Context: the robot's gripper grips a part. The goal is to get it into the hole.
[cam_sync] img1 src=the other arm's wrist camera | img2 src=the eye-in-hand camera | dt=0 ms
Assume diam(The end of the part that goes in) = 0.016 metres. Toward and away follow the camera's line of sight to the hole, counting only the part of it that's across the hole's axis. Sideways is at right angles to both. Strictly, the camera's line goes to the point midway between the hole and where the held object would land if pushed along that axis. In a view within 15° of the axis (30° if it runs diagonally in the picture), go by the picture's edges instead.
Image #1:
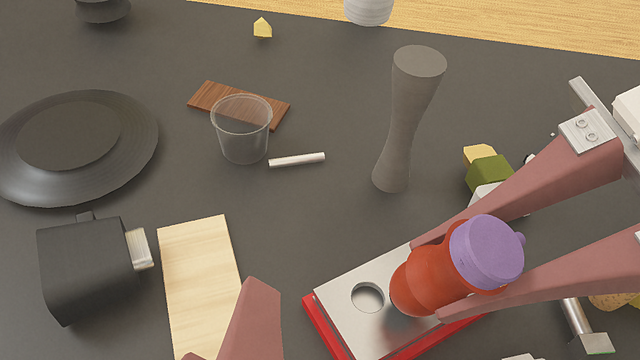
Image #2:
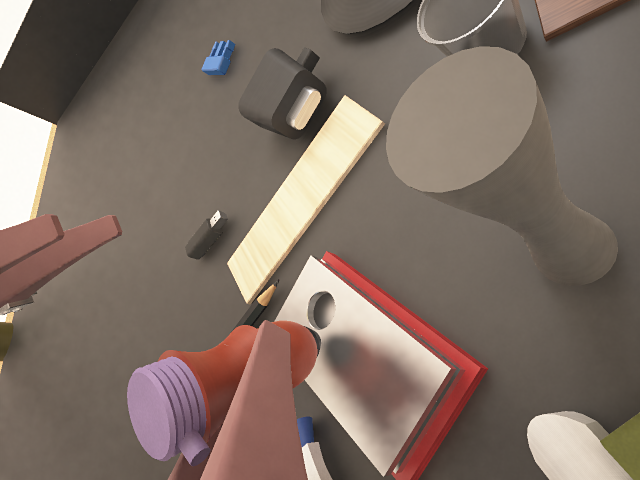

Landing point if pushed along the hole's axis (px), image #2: (322, 341)
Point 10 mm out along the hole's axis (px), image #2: (306, 306)
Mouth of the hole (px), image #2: (320, 309)
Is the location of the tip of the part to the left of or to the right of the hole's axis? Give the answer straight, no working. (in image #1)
Right
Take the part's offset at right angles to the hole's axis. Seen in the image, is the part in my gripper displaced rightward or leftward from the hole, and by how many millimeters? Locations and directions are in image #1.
Rightward, 15.0 mm
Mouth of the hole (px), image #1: (368, 296)
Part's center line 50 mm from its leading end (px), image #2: (222, 381)
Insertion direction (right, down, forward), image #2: [0.66, 0.27, 0.70]
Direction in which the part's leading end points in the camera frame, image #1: [-0.39, 0.47, 0.80]
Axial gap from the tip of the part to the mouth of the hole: 6.2 mm
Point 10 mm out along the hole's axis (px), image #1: (370, 287)
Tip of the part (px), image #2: (313, 340)
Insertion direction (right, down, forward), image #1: [-0.06, 0.65, 0.76]
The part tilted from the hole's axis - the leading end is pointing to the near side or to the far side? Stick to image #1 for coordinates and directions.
Far side
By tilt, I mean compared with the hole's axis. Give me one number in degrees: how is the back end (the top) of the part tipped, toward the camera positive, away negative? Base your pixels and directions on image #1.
+2°
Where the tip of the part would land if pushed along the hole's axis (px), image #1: (395, 304)
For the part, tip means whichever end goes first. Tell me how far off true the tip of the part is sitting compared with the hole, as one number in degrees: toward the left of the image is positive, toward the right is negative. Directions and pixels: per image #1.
22°
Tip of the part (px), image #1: (397, 298)
